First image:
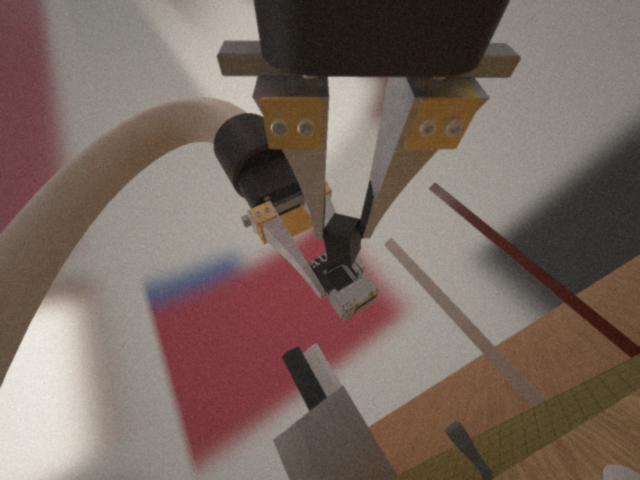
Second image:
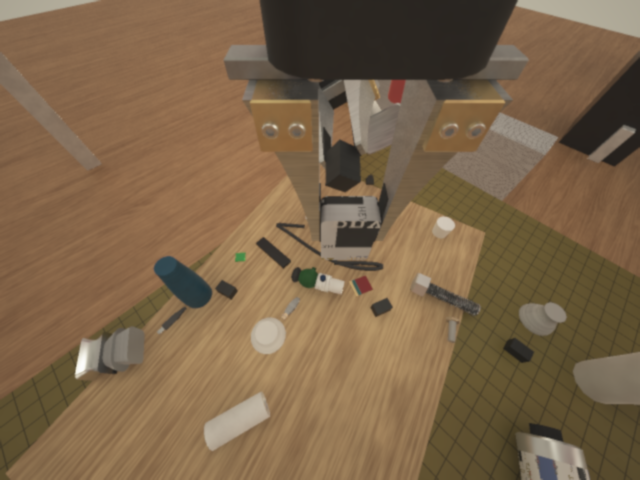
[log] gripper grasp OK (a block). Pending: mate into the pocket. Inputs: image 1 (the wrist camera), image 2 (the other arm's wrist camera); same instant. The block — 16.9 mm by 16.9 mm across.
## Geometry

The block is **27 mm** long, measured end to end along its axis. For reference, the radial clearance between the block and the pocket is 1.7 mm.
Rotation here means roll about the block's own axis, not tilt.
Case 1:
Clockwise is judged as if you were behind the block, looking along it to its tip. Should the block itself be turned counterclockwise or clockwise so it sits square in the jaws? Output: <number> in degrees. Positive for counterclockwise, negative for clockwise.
27.9
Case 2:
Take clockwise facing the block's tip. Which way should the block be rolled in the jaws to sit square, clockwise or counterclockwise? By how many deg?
Clockwise, 27.9 degrees
